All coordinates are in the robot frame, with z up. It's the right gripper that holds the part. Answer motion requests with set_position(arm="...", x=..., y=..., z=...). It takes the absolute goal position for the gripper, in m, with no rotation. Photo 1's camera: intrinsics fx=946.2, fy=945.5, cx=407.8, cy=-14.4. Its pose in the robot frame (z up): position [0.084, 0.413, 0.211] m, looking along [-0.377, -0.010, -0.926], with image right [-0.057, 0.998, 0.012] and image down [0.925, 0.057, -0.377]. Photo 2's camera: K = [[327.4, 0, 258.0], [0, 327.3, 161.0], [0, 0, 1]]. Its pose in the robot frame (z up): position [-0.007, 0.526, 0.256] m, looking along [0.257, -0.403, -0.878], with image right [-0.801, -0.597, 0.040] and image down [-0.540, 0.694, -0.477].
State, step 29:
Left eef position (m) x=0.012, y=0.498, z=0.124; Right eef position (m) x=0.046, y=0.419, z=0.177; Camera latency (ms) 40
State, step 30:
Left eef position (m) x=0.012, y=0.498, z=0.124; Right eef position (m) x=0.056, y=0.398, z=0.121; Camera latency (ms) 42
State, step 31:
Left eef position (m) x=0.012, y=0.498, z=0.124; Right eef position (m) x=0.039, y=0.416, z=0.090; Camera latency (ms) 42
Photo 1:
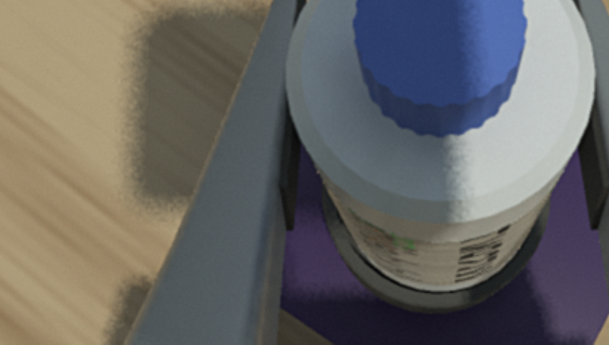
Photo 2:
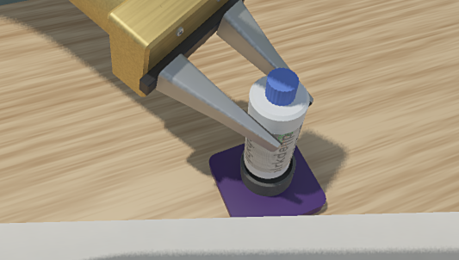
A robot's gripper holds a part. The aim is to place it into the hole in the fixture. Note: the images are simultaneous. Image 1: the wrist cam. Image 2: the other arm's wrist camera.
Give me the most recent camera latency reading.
42 ms

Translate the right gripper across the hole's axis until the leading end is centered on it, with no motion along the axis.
set_position(arm="right", x=0.038, y=0.416, z=0.090)
